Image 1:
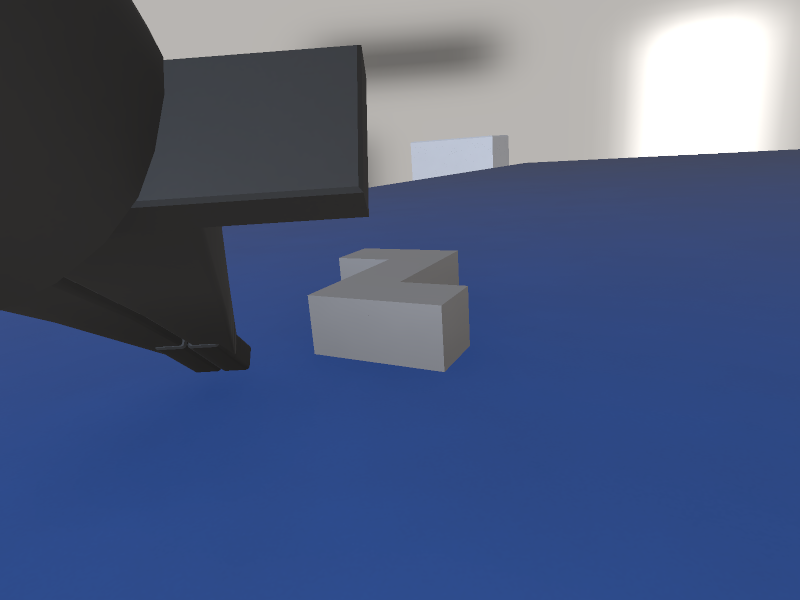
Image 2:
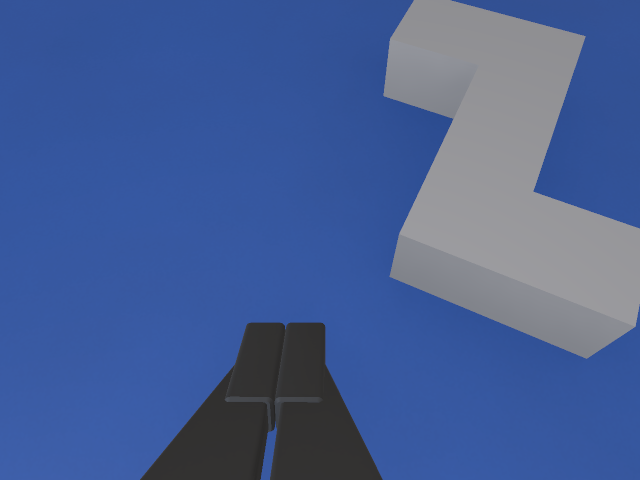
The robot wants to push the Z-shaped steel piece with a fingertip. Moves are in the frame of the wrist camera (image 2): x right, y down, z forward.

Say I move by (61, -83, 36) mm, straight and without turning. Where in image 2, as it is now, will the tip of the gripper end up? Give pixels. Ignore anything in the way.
(511, 16)

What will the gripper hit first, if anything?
The Z-shaped steel piece
